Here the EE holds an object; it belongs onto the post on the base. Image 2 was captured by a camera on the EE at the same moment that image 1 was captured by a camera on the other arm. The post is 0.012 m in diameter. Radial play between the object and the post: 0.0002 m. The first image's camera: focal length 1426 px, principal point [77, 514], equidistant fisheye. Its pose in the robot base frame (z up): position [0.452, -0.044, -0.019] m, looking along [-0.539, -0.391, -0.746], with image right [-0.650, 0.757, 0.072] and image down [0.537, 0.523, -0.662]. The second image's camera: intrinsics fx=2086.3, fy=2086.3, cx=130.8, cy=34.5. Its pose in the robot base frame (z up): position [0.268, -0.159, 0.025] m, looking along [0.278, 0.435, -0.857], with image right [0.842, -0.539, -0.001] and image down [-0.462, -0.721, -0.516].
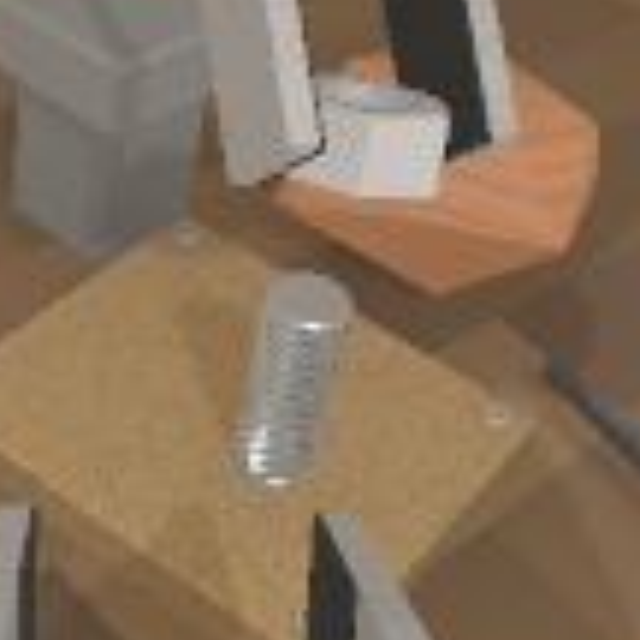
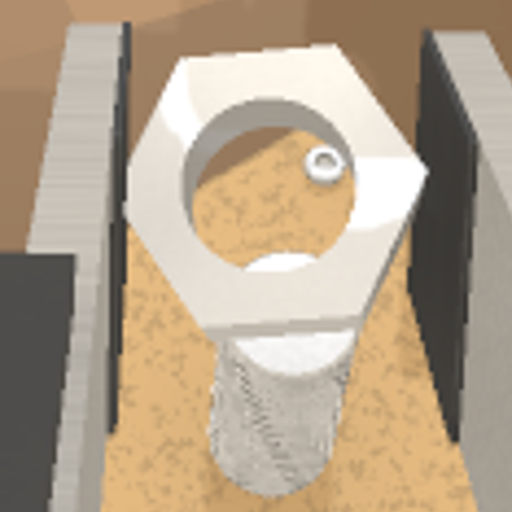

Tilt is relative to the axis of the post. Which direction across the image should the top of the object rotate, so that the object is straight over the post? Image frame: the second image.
Right
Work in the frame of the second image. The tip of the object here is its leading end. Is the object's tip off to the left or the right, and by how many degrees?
The right, 4°
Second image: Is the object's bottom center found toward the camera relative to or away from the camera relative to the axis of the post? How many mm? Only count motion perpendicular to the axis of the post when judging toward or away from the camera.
toward, 0.5 mm
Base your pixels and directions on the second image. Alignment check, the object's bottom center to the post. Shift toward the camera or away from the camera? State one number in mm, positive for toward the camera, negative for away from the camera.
-0.5
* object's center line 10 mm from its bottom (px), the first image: [368, 96]
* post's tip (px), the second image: [291, 312]
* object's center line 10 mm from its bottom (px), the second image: [268, 184]
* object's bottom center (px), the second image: [275, 207]
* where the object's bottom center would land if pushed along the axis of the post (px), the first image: [326, 295]
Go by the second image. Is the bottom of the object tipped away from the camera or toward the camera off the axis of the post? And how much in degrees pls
away, 18 degrees
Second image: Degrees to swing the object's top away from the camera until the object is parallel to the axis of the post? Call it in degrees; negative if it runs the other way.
+18
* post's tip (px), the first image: [310, 298]
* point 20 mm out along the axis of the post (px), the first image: [338, 173]
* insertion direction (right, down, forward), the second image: [0.00, 0.52, 0.86]
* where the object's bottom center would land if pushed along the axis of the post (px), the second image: [261, 312]
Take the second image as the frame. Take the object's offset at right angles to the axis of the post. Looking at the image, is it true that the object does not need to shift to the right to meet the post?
No
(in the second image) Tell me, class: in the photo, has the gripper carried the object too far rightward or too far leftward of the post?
It has carried it too far leftward.
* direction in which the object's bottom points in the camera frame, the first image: [-0.09, 0.86, 0.50]
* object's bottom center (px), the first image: [355, 174]
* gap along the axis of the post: 19.6 mm
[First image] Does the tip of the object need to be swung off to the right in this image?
No.
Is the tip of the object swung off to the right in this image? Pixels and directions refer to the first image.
Yes.
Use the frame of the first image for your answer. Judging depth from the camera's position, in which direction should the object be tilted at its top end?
Toward the camera's position
